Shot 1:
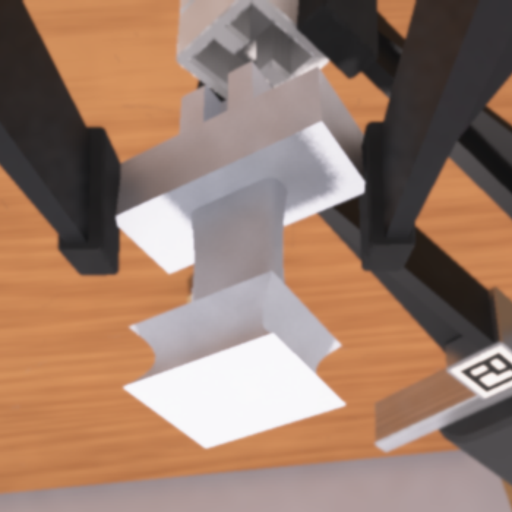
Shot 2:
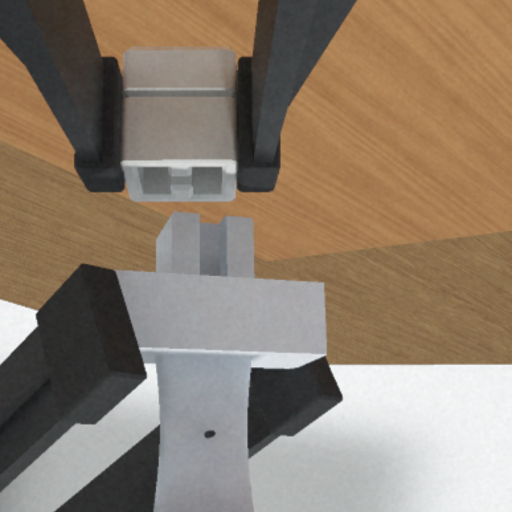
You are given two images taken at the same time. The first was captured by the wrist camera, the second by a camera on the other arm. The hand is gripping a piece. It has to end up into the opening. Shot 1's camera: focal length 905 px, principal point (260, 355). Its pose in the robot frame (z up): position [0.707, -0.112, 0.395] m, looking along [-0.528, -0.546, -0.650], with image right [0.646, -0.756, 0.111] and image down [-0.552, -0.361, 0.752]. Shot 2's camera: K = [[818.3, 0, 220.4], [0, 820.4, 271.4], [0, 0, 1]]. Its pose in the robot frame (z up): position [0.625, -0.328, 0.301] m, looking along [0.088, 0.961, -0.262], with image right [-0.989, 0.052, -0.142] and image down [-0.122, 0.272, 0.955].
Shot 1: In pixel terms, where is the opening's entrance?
(253, 59)

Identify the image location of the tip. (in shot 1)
(239, 106)

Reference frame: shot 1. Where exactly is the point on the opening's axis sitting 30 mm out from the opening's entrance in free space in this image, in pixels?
(252, 173)

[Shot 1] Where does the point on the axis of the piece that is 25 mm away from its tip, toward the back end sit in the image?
(238, 205)

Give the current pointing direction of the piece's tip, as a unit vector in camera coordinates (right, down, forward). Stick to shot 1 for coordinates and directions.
[-0.01, -0.82, 0.57]

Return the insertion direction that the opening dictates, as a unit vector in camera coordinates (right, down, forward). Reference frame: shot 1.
[0.00, -0.82, 0.57]

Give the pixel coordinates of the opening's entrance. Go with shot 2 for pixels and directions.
(180, 183)

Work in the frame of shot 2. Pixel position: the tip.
(203, 226)

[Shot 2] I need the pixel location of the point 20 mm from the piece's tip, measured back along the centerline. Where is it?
(203, 332)

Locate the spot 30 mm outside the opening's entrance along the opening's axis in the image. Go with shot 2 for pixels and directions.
(179, 339)

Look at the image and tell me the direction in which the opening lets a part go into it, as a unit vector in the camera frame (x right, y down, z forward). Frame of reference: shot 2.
[-0.01, -0.97, 0.26]

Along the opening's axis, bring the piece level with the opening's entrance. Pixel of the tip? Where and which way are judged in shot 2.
(203, 182)

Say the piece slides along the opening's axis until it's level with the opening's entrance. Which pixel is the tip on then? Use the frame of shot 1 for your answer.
(239, 75)

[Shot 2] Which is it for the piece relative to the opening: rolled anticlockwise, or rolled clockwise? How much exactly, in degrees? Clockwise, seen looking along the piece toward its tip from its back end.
15 deg clockwise

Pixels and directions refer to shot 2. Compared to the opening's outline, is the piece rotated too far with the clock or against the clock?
with

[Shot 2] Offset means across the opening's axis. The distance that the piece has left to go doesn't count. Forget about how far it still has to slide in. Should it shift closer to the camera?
No

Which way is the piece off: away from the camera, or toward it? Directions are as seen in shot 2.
toward

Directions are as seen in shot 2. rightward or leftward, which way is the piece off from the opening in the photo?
rightward

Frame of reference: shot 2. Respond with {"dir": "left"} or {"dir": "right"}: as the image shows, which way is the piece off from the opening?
{"dir": "right"}

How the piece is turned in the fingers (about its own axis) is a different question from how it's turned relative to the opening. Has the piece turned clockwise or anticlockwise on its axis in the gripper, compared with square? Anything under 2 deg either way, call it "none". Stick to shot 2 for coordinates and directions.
anticlockwise

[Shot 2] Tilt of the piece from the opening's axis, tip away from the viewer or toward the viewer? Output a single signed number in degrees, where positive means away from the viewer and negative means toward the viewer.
1

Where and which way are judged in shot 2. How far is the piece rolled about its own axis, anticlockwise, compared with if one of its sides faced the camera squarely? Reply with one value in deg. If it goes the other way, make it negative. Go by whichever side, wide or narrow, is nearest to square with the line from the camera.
-14
